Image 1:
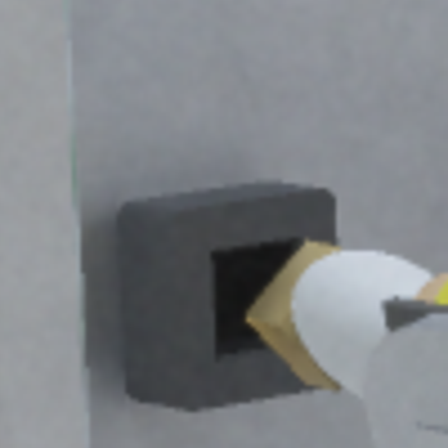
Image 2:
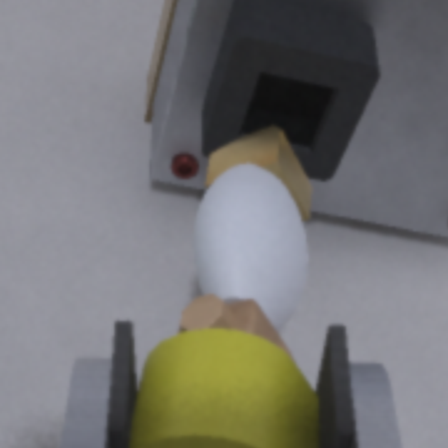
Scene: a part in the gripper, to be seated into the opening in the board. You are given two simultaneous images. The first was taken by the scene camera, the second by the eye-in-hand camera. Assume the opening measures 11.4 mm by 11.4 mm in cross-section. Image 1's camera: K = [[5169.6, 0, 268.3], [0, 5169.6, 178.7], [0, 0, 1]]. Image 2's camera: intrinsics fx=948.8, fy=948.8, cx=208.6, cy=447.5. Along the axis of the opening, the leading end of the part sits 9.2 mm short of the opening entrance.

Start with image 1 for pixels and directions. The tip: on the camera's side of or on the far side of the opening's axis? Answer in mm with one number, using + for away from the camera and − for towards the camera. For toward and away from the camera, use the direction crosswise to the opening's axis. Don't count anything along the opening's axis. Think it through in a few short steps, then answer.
Image 1: tip at (280, 306), opening at (259, 299)
Image 2: tip at (265, 145), opening at (287, 114)
Let g be the gap along the axis, d the offset away from image 1's camera, and s the offset downward in image 1
s ≈ 0.3 mm
In image 1 it looks 2.4 mm out along the axis: 0.61 g + 0.79 d = 2.4
In image 2 it looks -3.6 mm across the axis (right is positive): 0.81 d - 0.58 s = -3.6
Solving: g = 9.4 mm, d = -4.2 mm
Final answer: -4.2
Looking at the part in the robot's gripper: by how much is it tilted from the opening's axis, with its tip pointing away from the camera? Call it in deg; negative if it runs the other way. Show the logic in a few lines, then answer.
If it were straight, the part would be seen about 38° from end-on
It's seen about 32° from end-on
Its tail end leans 38 - 32 = 6° towards the camera, so its tip points away from the camera
Final answer: 6
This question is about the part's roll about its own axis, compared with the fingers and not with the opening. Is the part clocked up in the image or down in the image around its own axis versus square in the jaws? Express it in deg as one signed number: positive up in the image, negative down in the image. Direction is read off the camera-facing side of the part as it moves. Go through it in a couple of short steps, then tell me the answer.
Across its tip, its midline runs from (265, 324) to (294, 287)
Square in the fingers, that would run from (259, 314) to (300, 297)
So it's rolled about 29° down in the image
Final answer: -29
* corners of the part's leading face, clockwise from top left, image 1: (280, 271), (309, 303), (279, 340), (250, 308)
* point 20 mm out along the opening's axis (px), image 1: (370, 317)
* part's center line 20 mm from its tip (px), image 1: (377, 329)
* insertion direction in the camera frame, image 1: [-0.61, -0.08, 0.79]
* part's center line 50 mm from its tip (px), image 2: (230, 416)
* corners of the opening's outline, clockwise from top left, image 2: (262, 75), (334, 91), (309, 150), (242, 136)
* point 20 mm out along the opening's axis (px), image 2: (292, 204)
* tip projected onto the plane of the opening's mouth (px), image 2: (263, 105)
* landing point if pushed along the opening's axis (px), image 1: (229, 297)
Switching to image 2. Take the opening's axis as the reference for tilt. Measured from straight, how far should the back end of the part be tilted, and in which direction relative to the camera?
2°, away from the camera
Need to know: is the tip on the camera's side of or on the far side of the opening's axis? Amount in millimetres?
camera's side, 2.1 mm
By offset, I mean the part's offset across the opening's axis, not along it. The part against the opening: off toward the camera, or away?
toward the camera
